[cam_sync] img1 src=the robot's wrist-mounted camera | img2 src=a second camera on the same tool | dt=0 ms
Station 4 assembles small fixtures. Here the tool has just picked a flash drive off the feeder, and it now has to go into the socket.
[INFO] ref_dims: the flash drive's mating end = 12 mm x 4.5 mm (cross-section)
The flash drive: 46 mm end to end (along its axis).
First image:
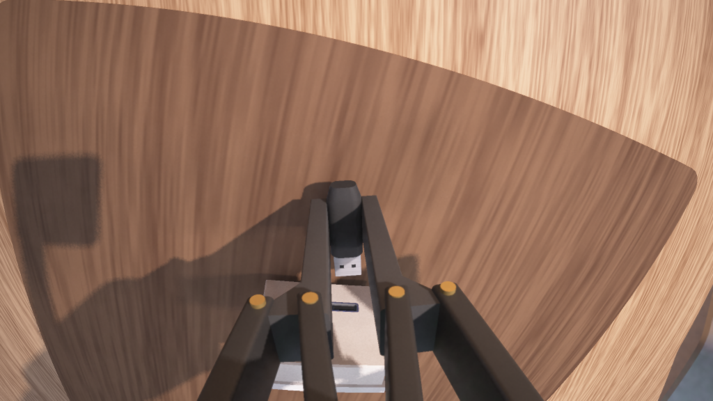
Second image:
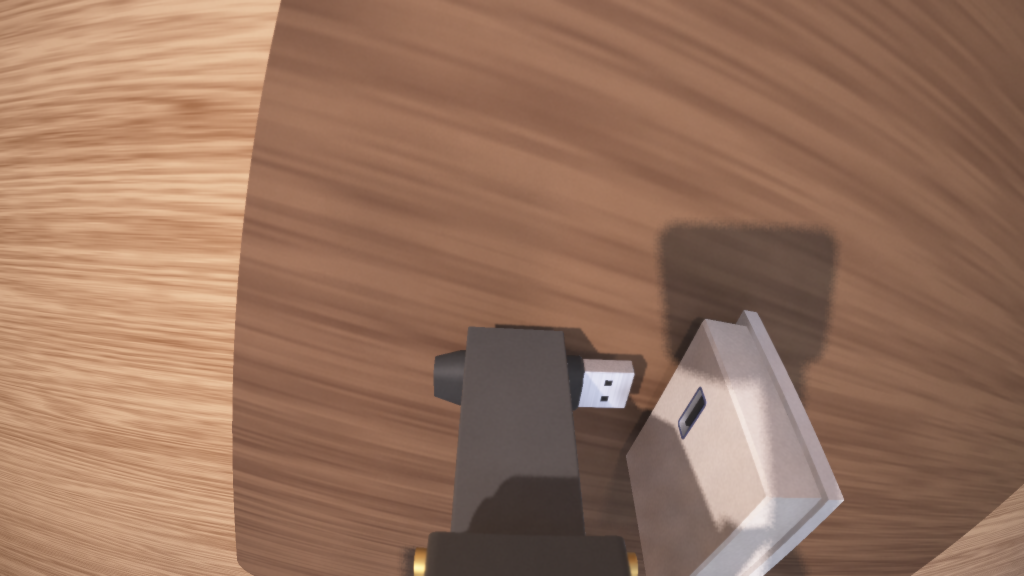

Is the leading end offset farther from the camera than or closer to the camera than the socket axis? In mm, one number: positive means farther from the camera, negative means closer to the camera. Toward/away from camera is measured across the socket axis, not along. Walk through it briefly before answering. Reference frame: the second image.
The second image: leading end at (628, 384), socket at (691, 413)
The first image: leading end at (348, 273), socket at (344, 307)
Let g be the gap along the axis, d the offset away from the second image's camera, and s the offset downward in the second image
s ≈ -4.9 mm
In the second image it looks 15.9 mm out along the axis: 0.88 g + 0.47 d + 0.01 s = 15.9
In the first image it looks -0.7 mm across the axis (right is positive): -0.8 d - 0.6 s = -0.7
Solving: g = 15.7 mm, d = 4.5 mm
Answer: 4.5
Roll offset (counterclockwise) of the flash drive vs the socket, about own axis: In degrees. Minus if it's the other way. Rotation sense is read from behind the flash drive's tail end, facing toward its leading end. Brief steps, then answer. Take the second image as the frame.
Across its leading end, its midline runs from (627, 378) to (629, 391)
Matched to the socket, that would run from (627, 378) to (629, 391)
So it's rolled about 0°
Answer: 0
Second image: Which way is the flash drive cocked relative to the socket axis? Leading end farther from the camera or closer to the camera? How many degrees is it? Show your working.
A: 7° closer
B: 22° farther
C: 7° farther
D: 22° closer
If it were straight, the flash drive would be seen about 69° from end-on
It's seen about 76° from end-on
Its tail end leans 76 - 69 = 7° farther from the camera, so its leading end points closer to the camera
Answer: A
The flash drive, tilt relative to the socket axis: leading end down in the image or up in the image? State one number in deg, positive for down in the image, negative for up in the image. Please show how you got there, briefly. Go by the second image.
Leading end at (628, 384)
30 mm back along its center line: (502, 380)
If it were straight, that would be at (505, 366)
The difference has a component of 14.1 px down in the image
At about 4.33 px/mm, that's 14.1 / 4.33 = 3.3 mm
Its tail end leans asin(3.3 / 30) = 6° that way, so its leading end points up in the image
Answer: -6
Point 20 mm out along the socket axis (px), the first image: (349, 275)
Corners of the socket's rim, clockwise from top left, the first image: (331, 302), (356, 304), (357, 311), (331, 310)
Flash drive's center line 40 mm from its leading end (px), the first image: (343, 196)
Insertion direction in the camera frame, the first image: [-0.13, 0.87, 0.48]
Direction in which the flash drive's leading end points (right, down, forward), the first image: [0.03, 0.87, 0.48]
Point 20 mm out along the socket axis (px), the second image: (615, 404)
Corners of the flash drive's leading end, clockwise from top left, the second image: (632, 360), (635, 373), (624, 408), (622, 395)
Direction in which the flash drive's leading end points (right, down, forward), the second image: [1.00, 0.05, 0.04]
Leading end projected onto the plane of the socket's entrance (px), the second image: (686, 392)
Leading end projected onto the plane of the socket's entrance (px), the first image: (344, 297)
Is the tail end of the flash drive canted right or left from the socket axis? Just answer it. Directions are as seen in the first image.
Left
